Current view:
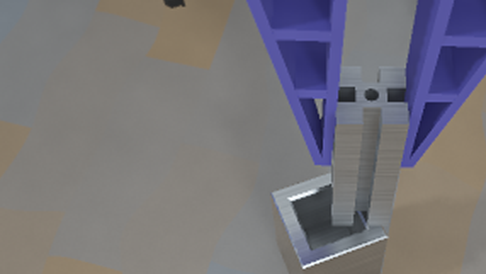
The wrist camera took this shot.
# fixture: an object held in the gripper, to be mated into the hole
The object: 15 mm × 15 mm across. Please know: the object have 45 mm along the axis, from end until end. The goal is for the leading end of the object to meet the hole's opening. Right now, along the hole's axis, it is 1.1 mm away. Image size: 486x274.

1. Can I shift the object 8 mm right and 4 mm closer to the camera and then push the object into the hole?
No. That move goes the wrong way. Turn the object 22 degrees counterclockwise, as seen from its back end. Move the object 8 mm left and 4 mm closer to the camera. Then guide it straight in.

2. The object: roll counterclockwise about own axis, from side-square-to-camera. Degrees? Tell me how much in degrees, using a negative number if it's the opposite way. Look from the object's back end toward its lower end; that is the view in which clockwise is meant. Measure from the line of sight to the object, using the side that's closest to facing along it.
7

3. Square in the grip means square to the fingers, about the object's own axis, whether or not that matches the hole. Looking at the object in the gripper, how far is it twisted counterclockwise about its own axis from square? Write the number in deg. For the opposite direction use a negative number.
0

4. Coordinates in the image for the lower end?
[359, 200]

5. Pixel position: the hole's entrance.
[328, 213]

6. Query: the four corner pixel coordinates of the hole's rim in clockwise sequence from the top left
[291, 199], [343, 181], [366, 228], [312, 247]

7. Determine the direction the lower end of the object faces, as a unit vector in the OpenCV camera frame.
[-0.04, 0.44, 0.90]

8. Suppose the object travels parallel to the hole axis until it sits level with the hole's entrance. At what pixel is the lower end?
[359, 202]
